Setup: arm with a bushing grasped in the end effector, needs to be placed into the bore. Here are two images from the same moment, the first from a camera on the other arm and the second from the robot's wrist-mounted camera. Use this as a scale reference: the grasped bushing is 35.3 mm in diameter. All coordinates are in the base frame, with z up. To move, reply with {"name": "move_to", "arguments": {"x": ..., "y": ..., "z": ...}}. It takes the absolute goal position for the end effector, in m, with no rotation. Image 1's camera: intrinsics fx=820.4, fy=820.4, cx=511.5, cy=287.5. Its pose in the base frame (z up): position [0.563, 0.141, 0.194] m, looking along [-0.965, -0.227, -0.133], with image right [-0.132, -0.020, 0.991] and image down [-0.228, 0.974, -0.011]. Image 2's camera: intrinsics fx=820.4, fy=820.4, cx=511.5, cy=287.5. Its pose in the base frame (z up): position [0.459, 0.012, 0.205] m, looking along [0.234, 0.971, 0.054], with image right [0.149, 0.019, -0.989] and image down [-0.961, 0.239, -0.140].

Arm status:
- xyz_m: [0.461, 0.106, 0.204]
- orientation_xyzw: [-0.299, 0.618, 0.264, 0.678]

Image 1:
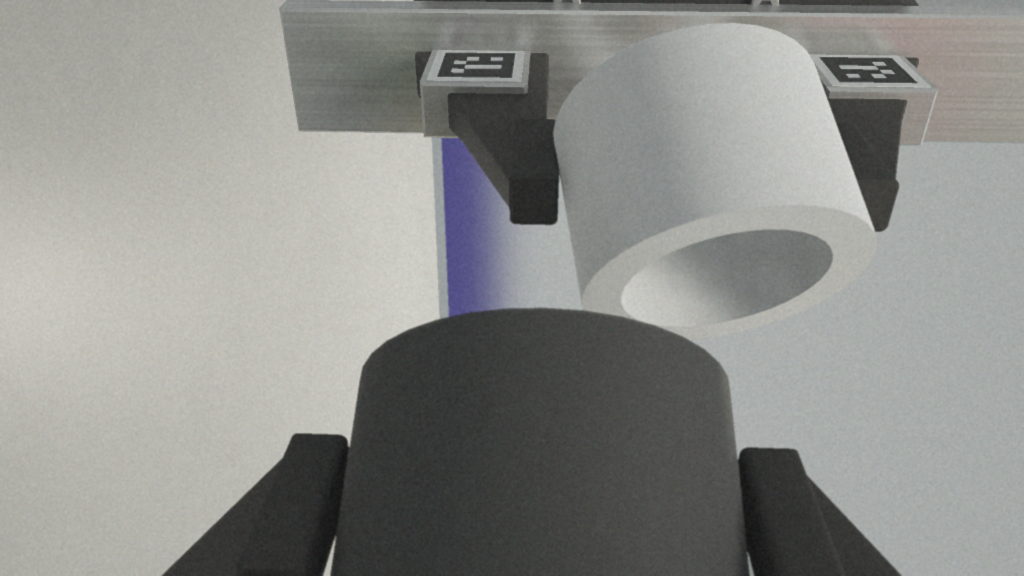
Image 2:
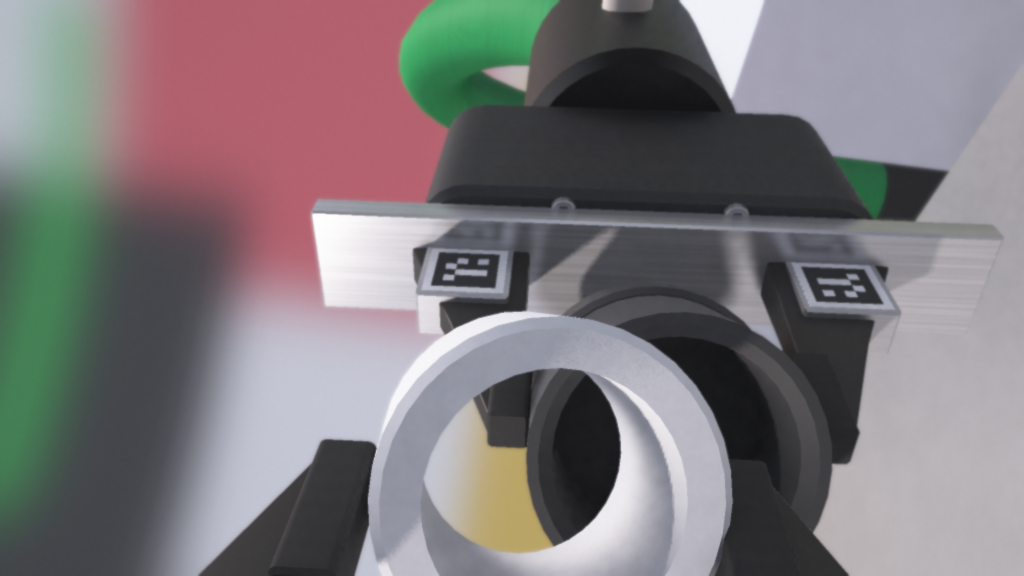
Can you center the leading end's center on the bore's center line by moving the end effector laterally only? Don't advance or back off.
{"name": "move_to", "arguments": {"x": 0.459, "y": 0.107, "z": 0.182}}
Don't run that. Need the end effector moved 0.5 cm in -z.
{"name": "move_to", "arguments": {"x": 0.461, "y": 0.106, "z": 0.199}}
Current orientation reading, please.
[-0.299, 0.618, 0.264, 0.678]
